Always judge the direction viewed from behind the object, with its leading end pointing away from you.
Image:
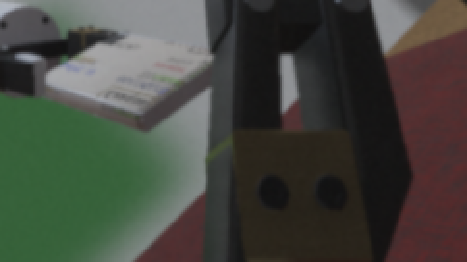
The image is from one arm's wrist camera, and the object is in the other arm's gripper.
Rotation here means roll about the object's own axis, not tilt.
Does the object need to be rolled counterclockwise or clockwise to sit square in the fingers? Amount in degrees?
19° counterclockwise
